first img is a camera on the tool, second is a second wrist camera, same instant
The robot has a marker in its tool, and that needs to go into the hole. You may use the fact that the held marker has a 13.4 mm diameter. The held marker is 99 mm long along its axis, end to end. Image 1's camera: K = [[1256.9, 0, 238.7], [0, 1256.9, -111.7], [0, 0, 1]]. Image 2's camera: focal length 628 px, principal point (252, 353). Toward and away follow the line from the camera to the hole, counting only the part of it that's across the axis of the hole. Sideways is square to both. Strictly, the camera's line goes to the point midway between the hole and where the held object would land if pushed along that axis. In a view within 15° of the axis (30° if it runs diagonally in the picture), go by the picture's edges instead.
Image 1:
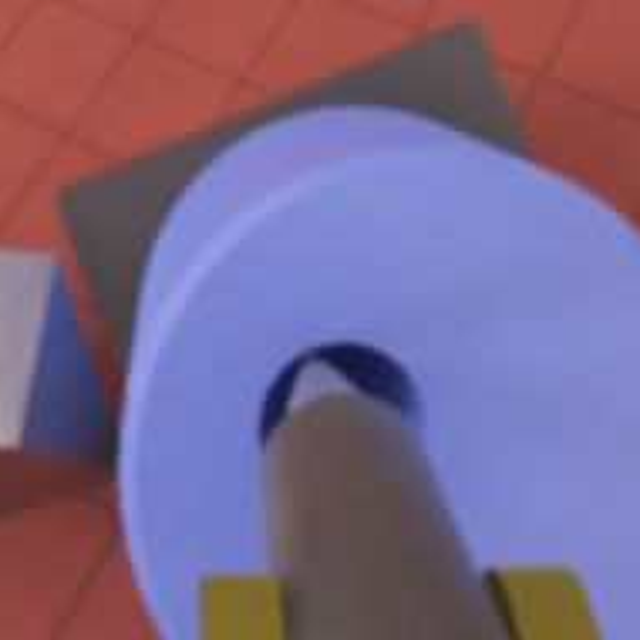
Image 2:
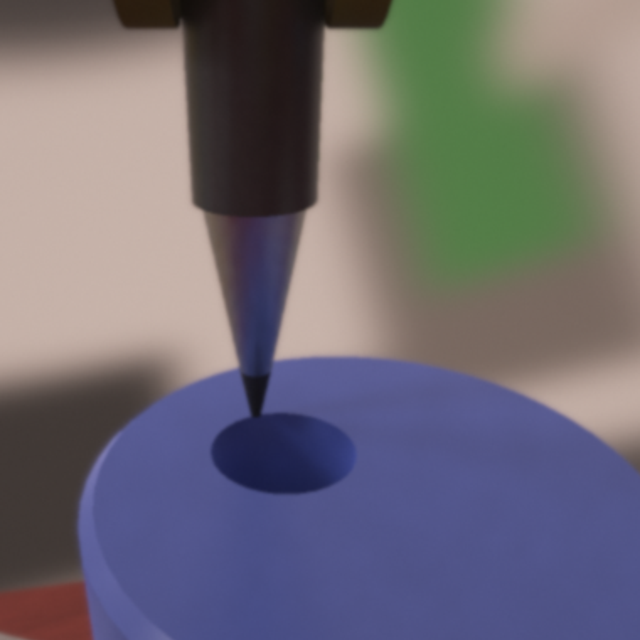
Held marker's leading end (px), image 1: (311, 359)
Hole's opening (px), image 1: (343, 429)
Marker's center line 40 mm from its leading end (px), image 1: (366, 561)
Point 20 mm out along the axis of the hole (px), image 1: (373, 508)
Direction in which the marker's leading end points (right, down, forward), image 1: [-0.04, 0.03, 1.00]
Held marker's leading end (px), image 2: (255, 414)
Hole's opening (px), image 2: (283, 449)
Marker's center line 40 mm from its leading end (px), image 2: (253, 69)
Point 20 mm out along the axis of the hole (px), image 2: (287, 286)
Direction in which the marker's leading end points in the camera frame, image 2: [0.01, 0.88, 0.48]
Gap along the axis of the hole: 0.6 mm
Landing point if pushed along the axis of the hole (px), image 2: (255, 418)
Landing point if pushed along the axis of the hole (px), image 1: (310, 357)
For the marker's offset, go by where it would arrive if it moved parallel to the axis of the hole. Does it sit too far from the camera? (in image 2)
Yes.
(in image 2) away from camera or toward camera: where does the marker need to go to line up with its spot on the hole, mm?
toward camera, 6.9 mm
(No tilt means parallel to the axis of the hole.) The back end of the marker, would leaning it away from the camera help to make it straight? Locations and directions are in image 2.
Yes
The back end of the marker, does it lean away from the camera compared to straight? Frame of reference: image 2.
No
